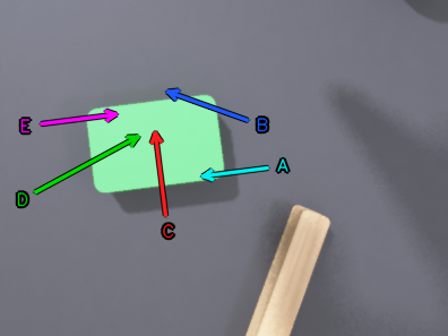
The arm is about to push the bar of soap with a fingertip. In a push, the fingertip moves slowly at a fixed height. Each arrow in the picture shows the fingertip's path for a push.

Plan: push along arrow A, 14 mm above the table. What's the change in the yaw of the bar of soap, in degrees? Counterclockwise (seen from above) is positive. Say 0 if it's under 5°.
-10
